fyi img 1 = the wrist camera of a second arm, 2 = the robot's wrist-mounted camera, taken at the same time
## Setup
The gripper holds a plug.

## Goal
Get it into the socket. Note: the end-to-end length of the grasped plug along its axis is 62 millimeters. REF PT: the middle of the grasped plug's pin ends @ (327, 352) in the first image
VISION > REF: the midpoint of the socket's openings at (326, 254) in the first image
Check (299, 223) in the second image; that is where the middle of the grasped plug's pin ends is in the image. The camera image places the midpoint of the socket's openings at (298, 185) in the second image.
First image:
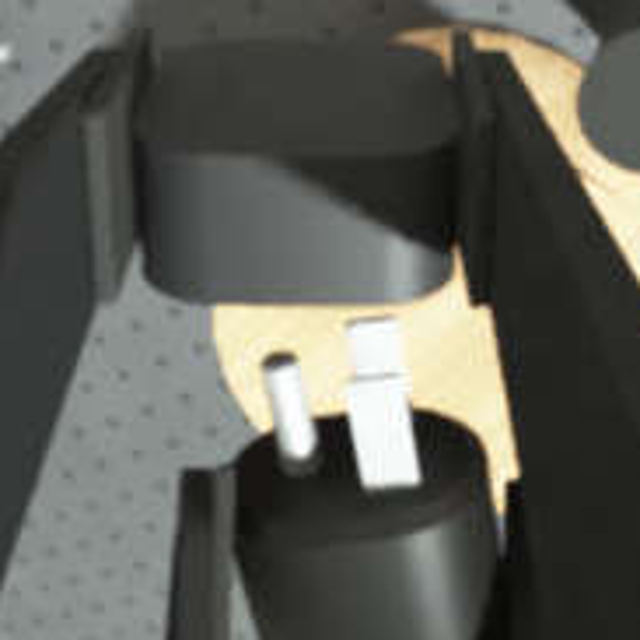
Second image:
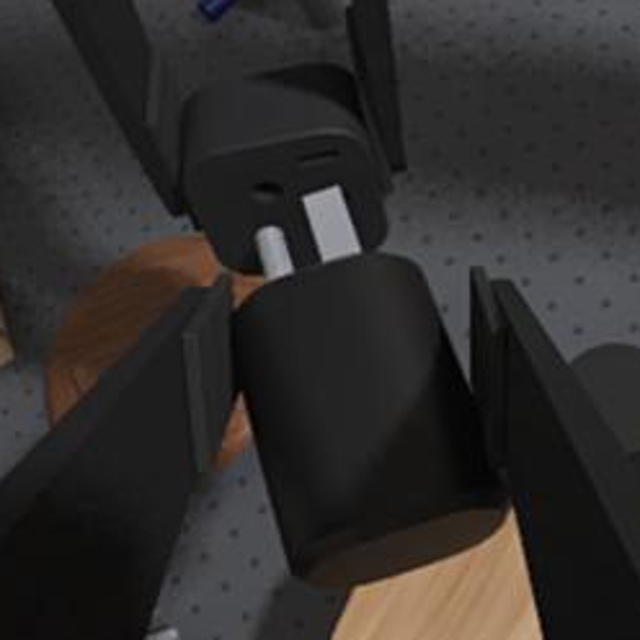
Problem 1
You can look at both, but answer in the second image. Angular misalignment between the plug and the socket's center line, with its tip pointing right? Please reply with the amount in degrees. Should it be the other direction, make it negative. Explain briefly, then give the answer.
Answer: Tip at (299, 223)
50 mm back along its center line: (383, 481)
If it were straight, that would be at (329, 490)
The difference has a component of 54.4 px right
At about 6.83 px/mm, that's 54.4 / 6.83 = 8.0 mm
Its tail end leans asin(8.0 / 50) = 9° that way, so its tip points left
Answer: -9
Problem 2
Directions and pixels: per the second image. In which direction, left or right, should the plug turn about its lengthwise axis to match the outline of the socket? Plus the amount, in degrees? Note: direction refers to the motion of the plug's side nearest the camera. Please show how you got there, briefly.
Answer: Across its tip, its midline runs from (255, 237) to (344, 208)
Matched to the socket, that would run from (255, 237) to (344, 208)
So it's rolled about 0°
Answer: 0°
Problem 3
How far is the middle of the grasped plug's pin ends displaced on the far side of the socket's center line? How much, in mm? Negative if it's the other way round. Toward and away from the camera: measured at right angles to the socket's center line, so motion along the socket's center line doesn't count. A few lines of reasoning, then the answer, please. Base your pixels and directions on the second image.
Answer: The second image: tip at (299, 223), socket at (298, 185)
The first image: tip at (327, 352), socket at (326, 254)
Let g be the gap along the axis, d the offset away from the second image's camera, and s the offset to the right in the second image
s ≈ -0.4 mm
In the second image it looks 6.5 mm out along the axis: 0.76 g + 0.65 d = 6.5
In the first image it looks 11.6 mm out along the axis: 0.89 g - 0.45 d - 0.06 s = 11.6
Solving: g = 11.4 mm, d = -3.3 mm
Answer: -3.3
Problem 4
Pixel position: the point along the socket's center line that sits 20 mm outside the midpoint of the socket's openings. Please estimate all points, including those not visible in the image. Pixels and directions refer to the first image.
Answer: (327, 398)
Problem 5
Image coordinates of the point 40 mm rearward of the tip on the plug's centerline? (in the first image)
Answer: (377, 592)
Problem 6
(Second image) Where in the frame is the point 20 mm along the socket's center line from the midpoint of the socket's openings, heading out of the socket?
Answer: (307, 273)
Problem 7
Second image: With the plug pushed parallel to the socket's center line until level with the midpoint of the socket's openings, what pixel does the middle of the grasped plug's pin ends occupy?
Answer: (295, 174)
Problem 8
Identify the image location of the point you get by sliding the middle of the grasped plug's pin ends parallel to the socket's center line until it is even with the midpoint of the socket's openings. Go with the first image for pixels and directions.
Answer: (326, 267)
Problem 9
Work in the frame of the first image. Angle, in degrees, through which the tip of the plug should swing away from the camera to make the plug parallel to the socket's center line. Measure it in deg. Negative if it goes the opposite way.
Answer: +2
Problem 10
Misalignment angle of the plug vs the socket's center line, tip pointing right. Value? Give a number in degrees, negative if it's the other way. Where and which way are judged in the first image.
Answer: -9
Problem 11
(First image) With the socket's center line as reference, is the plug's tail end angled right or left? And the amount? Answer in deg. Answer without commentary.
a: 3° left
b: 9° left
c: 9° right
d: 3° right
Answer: c
